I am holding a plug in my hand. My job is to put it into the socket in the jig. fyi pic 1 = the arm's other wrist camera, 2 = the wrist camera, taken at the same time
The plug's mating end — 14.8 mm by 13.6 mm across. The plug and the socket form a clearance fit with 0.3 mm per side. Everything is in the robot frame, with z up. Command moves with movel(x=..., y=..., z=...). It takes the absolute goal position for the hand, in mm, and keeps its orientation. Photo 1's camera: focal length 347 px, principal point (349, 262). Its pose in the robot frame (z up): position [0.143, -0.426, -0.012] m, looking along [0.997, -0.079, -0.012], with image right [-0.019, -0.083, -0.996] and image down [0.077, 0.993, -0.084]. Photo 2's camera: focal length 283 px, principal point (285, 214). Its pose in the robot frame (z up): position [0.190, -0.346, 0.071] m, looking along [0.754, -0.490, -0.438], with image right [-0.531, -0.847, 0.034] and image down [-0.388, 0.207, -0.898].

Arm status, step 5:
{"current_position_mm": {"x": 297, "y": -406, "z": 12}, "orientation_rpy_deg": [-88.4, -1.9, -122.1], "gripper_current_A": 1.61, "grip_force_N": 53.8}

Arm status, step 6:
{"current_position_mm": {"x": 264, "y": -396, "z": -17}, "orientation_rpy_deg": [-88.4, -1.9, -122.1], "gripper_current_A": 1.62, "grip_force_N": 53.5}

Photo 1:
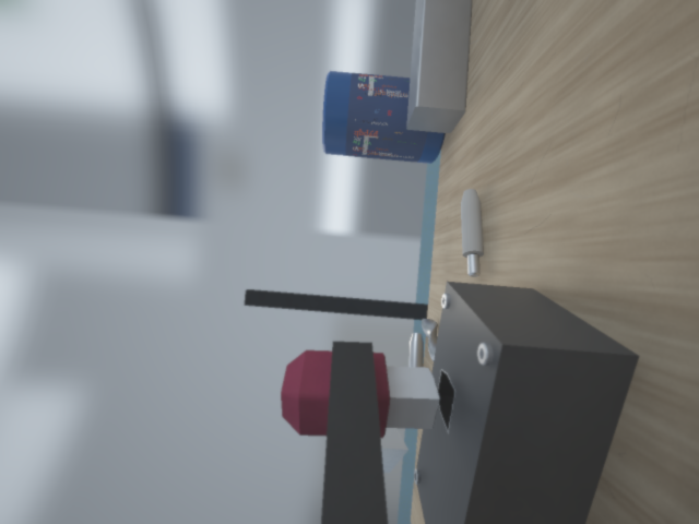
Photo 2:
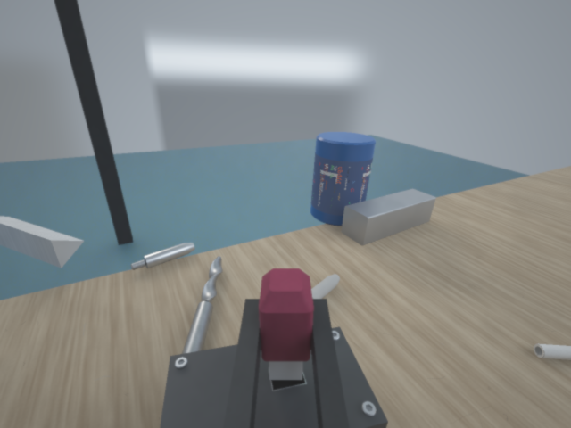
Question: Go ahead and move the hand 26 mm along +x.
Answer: movel(x=290, y=-396, z=-17)
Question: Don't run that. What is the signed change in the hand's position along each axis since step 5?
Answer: {"x": -33, "y": 10, "z": -29}
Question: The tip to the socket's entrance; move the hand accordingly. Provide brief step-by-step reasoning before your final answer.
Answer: Now at {"x": 264, "y": -396, "z": -17}
Move by {"x": 0, "y": 0, "z": -5}
x: 264 + 0 = 264
y: -396 + 0 = -396
z: -17 - 5 = -22
Final answer: movel(x=264, y=-396, z=-22)
